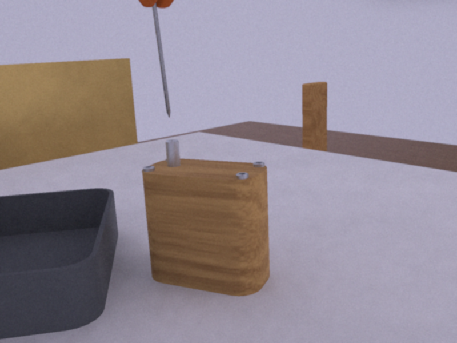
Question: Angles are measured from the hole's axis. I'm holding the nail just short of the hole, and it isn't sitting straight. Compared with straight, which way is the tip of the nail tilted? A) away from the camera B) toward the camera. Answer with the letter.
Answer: A
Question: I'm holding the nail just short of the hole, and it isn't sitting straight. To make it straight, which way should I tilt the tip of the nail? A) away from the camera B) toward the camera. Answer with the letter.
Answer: B
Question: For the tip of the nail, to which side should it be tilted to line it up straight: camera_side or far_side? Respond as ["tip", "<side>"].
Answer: ["tip", "camera_side"]
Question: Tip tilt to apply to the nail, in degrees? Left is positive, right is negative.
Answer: +3°
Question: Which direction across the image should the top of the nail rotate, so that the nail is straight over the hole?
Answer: Right
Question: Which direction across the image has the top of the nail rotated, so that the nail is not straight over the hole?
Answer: Left
